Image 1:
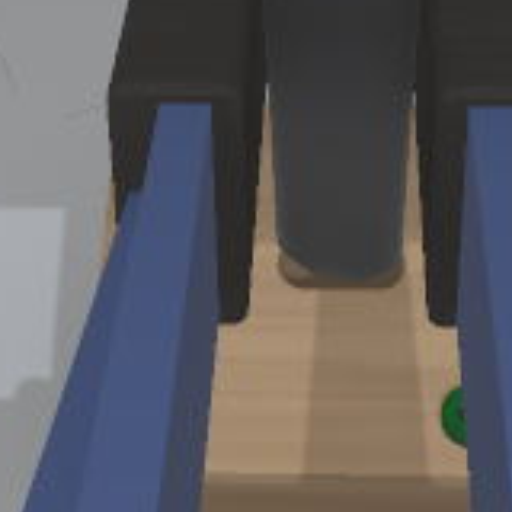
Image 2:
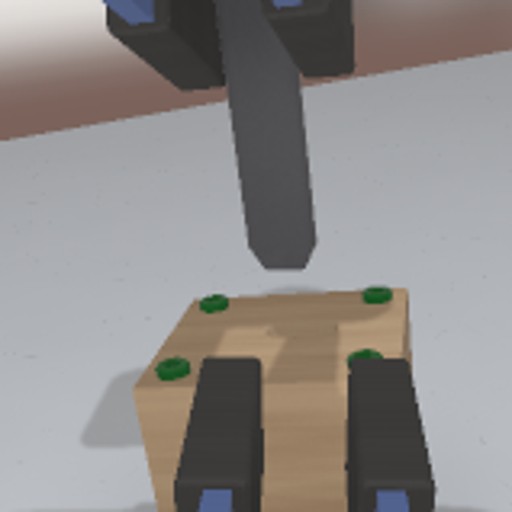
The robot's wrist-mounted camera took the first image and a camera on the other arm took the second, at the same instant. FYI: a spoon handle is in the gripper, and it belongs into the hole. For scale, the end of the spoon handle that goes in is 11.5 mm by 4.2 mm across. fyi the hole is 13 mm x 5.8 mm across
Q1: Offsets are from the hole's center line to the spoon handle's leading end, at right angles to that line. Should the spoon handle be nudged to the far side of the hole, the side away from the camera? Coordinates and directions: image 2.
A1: Yes

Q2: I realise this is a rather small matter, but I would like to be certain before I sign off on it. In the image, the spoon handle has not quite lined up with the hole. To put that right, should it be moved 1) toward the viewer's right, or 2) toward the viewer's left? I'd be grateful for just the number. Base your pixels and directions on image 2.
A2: 1

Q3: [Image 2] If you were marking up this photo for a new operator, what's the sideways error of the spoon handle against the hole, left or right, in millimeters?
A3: Left, 2 mm

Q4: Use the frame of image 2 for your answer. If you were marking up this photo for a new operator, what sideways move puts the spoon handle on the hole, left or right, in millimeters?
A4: Right, 2 mm
